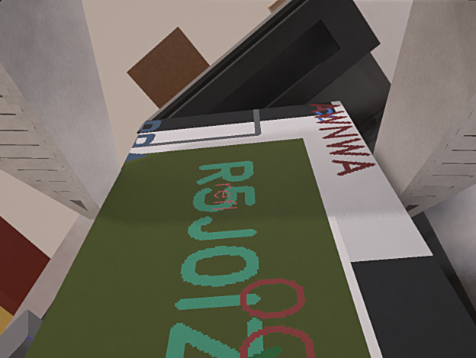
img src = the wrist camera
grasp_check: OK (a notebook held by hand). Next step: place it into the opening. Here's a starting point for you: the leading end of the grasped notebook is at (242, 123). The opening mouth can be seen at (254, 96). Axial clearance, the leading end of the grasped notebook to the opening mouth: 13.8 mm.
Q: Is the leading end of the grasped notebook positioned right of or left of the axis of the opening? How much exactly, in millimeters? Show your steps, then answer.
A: Tip at (242, 123), opening at (254, 96)
Gap along the axis ≈ 13.8 mm
Pushed straight in, it lands at (240, 115)
Its miss has a component of 14.4 px left
Scale that way ≈ 2.6 px/mm
Offset = 14.4 / 2.6 = 5.5 mm
So: left, 5.5 mm

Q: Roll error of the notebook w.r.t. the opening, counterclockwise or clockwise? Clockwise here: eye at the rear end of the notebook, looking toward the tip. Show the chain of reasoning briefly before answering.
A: Across its tip, its midline runs from (148, 132) to (339, 113)
Matched to the opening, that would run from (172, 174) to (324, 63)
So it's rolled about 32° clockwise
So: clockwise

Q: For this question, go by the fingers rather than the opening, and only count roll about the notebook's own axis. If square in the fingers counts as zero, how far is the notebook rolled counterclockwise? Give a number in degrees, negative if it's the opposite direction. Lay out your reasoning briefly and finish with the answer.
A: Across its tip, its midline runs from (148, 132) to (339, 113)
Square in the fingers, that would run from (146, 122) to (338, 123)
So it's rolled about 7° counterclockwise
So: +7

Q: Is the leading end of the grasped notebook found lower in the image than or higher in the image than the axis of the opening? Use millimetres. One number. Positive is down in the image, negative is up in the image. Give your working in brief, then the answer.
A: Tip at (242, 123), opening at (254, 96)
Gap along the axis ≈ 13.8 mm
Pushed straight in, it lands at (240, 115)
Its miss has a component of 18.5 px down in the image
Scale that way ≈ 2.6 px/mm
Offset = 18.5 / 2.6 = 7.1 mm
So: +7.1

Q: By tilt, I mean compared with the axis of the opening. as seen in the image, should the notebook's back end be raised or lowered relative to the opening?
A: it should be raised.
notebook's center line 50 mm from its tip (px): (243, 204)
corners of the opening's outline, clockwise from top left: (172, 141), (320, 19), (340, 48), (195, 166)
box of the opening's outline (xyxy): [172, 19, 340, 166]
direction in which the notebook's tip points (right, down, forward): [0.00, -0.51, 0.86]
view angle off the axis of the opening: 11°
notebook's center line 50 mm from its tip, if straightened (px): (258, 171)
